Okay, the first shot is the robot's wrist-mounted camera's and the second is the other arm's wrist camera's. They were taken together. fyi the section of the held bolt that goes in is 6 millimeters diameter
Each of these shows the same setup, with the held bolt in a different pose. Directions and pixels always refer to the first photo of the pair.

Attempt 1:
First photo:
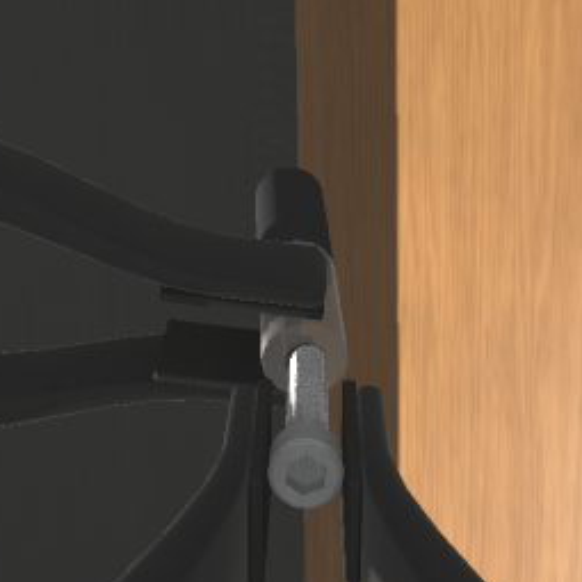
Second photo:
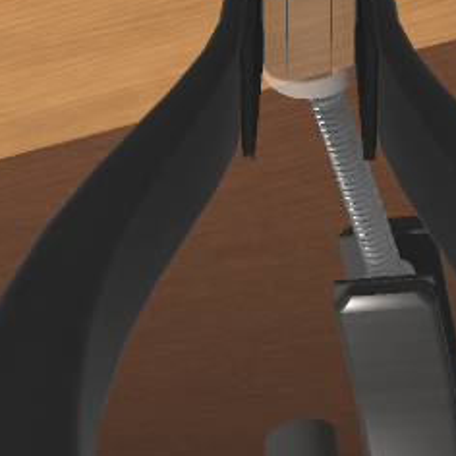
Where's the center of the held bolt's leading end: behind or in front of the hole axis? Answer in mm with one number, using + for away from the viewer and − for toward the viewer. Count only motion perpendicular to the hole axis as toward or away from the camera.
-2.7
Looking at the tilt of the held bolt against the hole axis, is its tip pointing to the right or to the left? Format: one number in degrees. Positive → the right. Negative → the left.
2
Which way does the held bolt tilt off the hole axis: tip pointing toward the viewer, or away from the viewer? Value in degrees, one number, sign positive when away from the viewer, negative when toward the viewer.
18
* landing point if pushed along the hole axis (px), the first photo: (306, 346)

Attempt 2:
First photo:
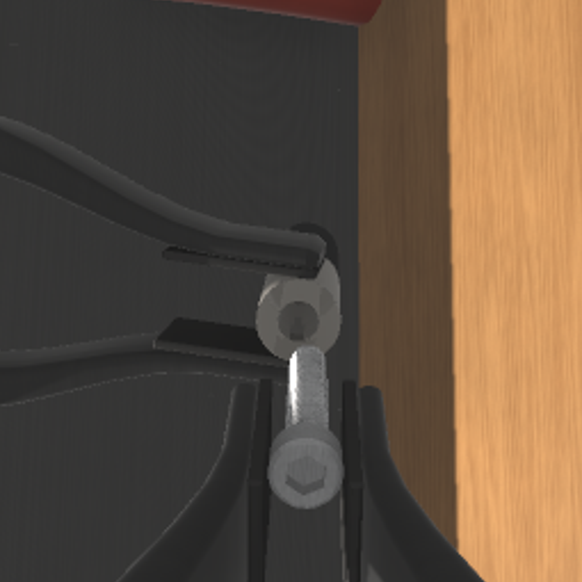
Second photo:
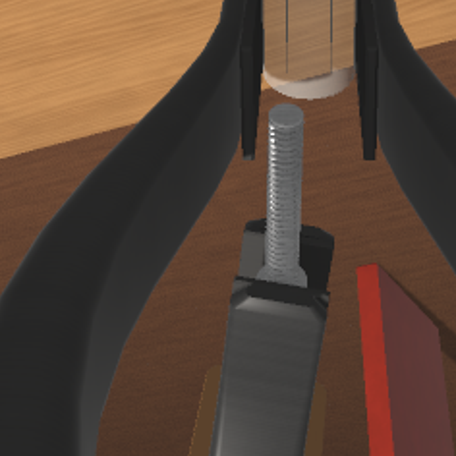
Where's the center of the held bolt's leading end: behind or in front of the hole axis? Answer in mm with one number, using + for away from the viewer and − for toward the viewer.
3.8
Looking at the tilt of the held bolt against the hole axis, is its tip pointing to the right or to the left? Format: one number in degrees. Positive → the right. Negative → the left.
-1
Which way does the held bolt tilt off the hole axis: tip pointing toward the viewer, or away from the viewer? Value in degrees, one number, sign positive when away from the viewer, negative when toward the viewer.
-2
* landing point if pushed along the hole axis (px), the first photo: (309, 344)

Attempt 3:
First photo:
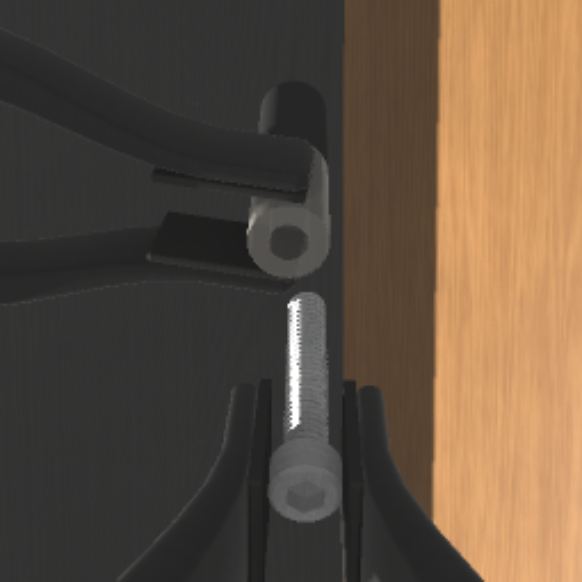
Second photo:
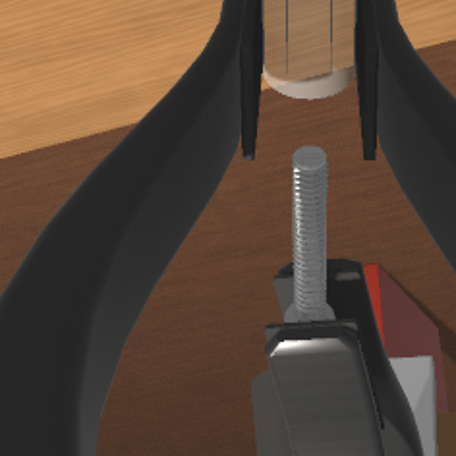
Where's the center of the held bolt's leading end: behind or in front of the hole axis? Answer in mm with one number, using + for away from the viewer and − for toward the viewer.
0.2
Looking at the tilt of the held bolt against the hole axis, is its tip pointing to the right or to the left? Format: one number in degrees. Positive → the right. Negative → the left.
0
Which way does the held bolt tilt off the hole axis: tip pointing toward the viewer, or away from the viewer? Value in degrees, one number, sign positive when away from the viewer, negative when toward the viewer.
0
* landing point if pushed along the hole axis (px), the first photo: (307, 243)

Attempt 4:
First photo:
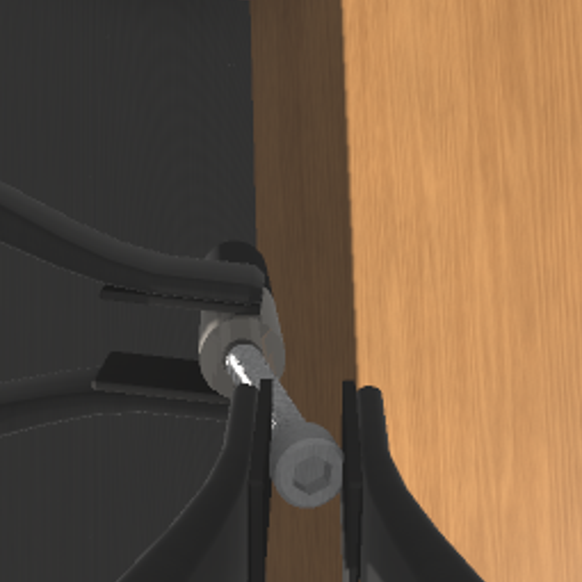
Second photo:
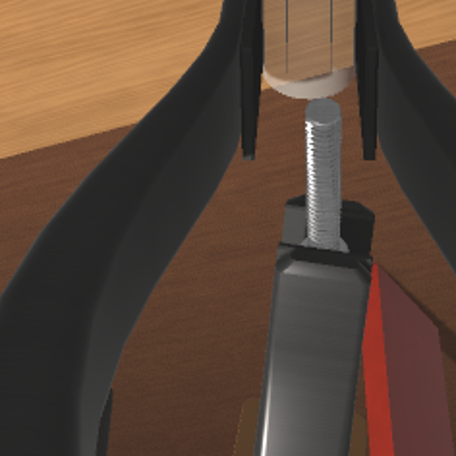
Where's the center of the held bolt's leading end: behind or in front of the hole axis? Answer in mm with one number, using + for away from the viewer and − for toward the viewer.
-2.3
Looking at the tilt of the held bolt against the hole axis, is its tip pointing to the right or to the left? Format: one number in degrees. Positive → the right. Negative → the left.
-9
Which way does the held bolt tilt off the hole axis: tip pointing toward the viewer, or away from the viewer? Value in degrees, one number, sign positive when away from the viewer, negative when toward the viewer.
-1
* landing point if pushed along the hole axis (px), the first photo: (242, 346)
